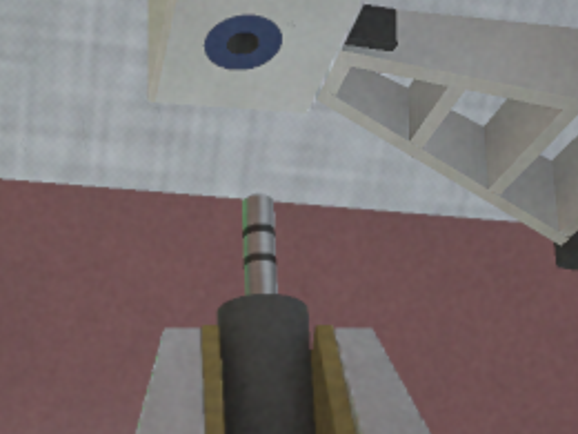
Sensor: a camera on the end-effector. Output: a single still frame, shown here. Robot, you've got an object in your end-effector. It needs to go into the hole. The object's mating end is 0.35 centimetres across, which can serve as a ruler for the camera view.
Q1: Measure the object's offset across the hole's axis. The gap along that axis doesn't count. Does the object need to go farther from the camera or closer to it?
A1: Closer to the camera, by 4.6 mm.

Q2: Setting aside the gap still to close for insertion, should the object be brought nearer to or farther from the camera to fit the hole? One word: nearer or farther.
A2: nearer

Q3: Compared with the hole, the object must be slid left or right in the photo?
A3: Left

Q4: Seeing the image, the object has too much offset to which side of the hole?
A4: The right

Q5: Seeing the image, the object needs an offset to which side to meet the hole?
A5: The left
